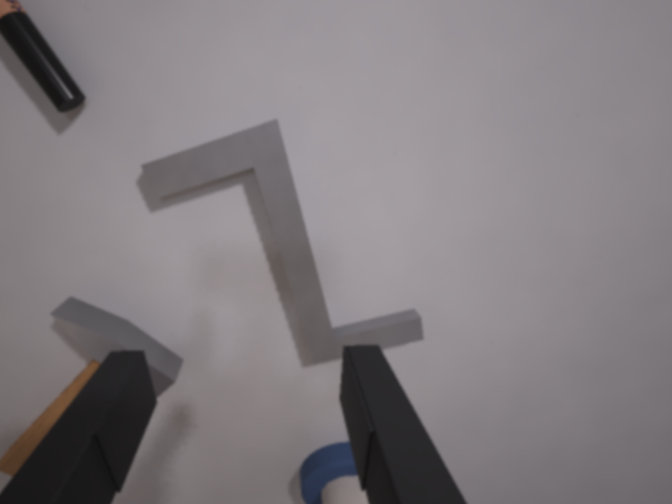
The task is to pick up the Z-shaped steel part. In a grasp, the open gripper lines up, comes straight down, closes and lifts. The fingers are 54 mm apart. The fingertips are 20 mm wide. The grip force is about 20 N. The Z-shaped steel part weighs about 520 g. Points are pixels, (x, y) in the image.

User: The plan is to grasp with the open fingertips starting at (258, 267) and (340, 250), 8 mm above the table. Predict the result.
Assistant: It's held firmly, and lifts cleanly.
